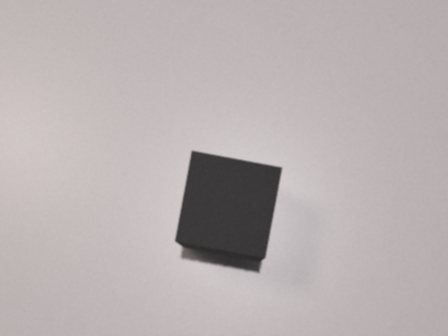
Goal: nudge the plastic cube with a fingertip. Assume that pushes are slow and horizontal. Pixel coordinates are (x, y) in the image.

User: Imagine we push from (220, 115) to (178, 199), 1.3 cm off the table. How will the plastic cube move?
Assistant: It slides, and turns counterclockwise by about 35° (seen from above).
